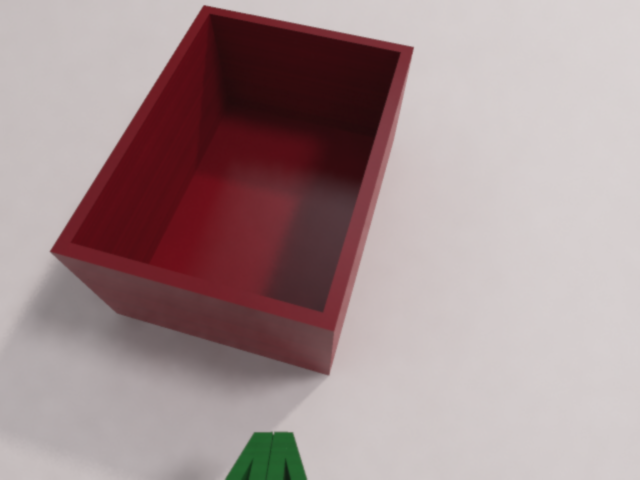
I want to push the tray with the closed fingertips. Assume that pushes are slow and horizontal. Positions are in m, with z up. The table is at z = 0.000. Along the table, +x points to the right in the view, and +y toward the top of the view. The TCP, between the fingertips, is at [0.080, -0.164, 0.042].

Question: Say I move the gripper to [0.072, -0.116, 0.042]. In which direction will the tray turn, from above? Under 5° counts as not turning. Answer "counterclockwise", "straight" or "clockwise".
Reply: straight

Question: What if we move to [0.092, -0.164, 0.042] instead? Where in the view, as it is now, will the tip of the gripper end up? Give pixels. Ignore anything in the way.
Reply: [324, 441]

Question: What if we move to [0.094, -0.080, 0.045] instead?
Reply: [328, 151]
